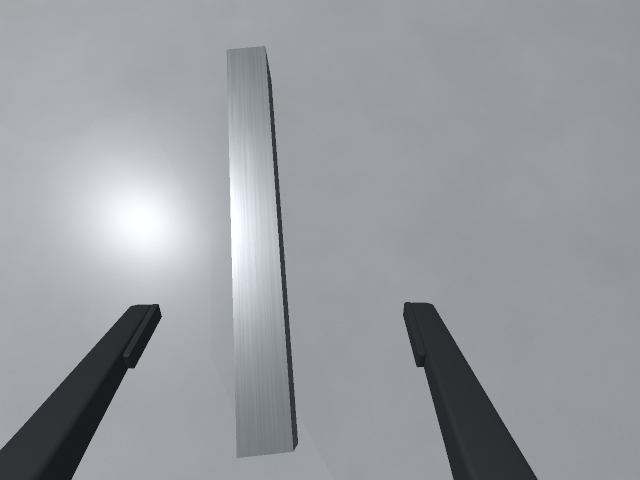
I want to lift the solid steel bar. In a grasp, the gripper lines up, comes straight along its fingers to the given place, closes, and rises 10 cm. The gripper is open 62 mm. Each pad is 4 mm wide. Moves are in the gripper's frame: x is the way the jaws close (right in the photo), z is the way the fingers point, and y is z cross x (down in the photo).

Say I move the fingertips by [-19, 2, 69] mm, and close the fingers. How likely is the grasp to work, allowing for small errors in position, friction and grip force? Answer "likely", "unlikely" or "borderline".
likely

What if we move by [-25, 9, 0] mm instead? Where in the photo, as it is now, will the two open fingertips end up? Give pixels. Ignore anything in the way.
[76, 337] and [307, 336]

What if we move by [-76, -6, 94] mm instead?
[64, 168] and [200, 166]

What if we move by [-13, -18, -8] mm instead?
[72, 270] and [357, 267]

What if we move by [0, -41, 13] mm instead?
[144, 137] and [409, 134]
